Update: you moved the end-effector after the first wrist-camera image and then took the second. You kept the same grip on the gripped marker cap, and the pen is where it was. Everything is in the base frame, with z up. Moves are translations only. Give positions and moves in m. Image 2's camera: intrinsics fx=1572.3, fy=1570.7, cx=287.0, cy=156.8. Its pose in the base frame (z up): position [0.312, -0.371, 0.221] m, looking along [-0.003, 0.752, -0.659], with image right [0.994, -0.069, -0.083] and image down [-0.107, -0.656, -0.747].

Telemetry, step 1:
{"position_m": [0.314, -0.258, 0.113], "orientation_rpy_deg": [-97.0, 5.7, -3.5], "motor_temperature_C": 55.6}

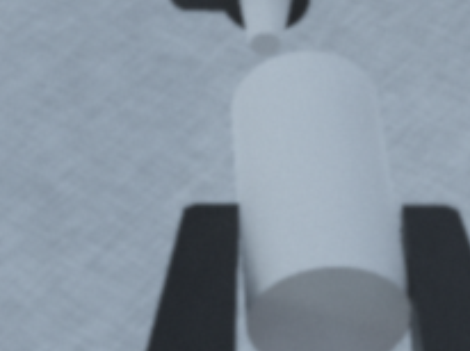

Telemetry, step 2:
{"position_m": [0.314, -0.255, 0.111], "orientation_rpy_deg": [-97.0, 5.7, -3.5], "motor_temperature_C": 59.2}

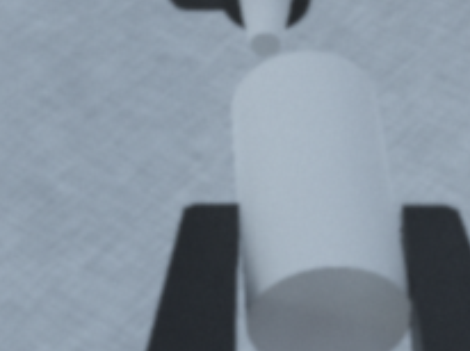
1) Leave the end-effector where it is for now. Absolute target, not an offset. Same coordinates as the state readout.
[0.314, -0.255, 0.111]
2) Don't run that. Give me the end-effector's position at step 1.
[0.314, -0.258, 0.113]
